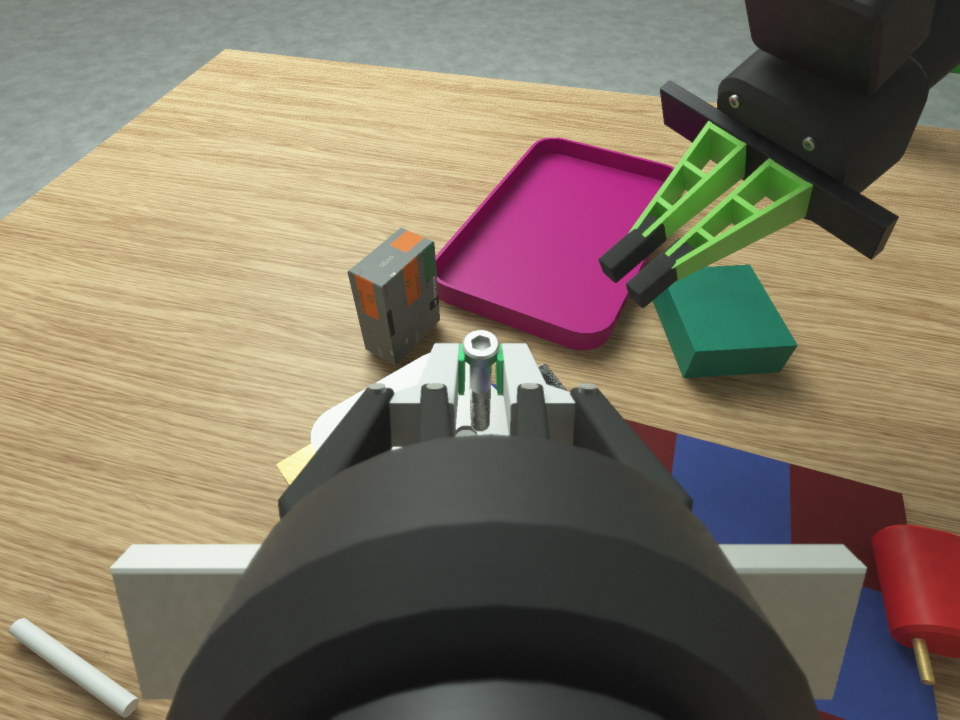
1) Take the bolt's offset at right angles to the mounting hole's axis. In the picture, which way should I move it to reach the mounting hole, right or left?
left
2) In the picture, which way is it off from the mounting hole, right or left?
right
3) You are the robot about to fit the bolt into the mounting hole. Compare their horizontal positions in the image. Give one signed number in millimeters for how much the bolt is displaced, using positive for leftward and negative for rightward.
-5.7 mm
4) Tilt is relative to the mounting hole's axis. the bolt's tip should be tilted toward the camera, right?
yes
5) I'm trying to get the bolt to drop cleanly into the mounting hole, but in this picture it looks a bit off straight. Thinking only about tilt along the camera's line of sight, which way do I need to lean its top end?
Away from the camera
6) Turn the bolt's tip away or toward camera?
toward
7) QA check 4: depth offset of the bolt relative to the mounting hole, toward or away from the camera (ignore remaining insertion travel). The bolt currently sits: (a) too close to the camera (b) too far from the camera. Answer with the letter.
b
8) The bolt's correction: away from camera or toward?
Toward the camera.
